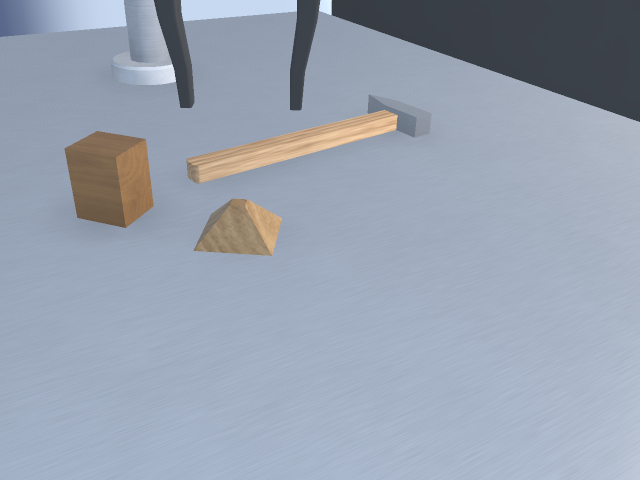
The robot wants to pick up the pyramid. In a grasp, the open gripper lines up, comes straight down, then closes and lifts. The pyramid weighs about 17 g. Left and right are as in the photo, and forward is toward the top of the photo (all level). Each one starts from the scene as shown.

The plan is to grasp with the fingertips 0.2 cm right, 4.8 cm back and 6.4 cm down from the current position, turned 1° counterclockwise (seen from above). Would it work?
No

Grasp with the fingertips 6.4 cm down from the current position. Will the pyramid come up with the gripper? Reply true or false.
false
